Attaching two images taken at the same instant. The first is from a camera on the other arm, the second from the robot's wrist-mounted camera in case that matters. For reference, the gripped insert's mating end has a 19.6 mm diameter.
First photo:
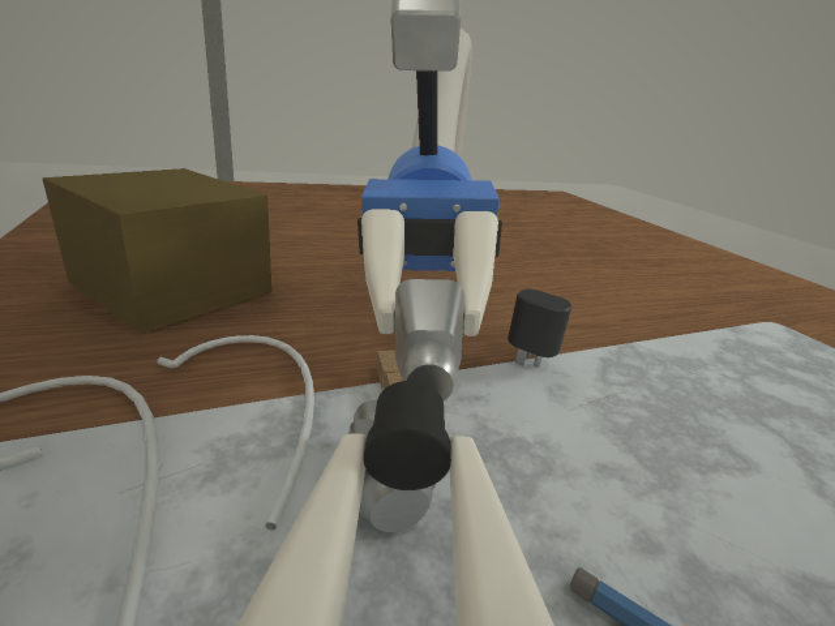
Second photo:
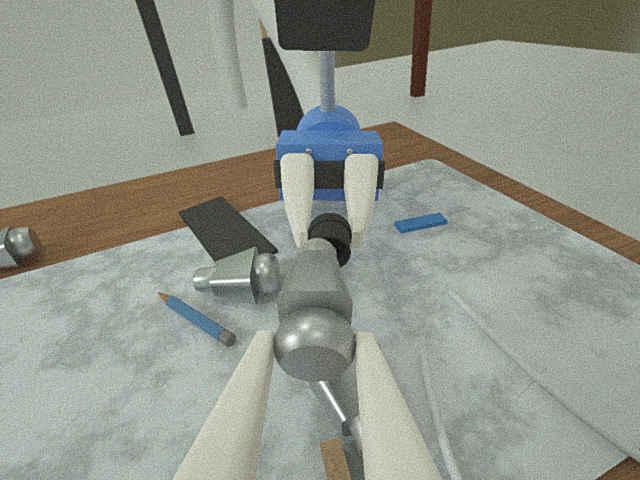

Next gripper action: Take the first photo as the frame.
Tilt the gripped insert's back end 9.0 deg toward the camera, pivoting on its tip. Shift the gripped insert 6 mm left and 5 mm away from the camera. Then push it straight in.
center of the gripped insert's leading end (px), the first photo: (429, 385)
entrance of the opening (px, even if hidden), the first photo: (410, 406)
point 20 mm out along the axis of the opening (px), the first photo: (412, 369)
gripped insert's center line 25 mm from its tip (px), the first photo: (429, 352)
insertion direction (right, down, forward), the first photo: [-0.02, 0.51, -0.86]
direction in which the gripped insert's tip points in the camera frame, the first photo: [-0.01, 0.36, -0.93]
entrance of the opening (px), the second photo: (329, 253)
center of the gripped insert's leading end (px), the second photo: (317, 249)
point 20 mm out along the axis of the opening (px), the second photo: (329, 276)
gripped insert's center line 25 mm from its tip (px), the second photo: (316, 285)
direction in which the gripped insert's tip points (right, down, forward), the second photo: [0.01, -0.64, 0.77]
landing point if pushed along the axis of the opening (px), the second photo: (317, 245)
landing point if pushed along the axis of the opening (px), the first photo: (429, 394)
